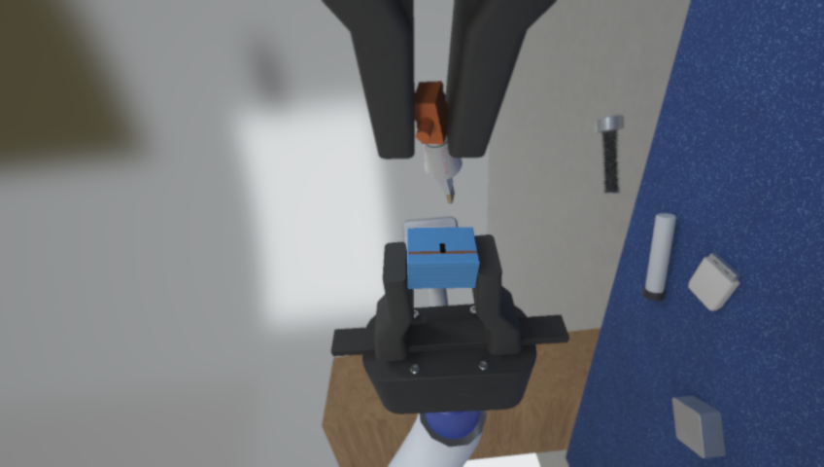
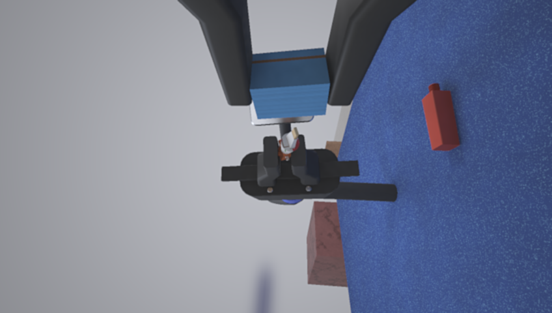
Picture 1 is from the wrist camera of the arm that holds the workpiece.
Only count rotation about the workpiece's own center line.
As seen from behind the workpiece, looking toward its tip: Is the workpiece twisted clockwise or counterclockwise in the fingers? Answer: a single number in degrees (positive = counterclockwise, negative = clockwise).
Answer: -15

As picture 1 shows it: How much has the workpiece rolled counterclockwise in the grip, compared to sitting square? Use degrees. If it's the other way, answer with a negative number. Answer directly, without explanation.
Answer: -15
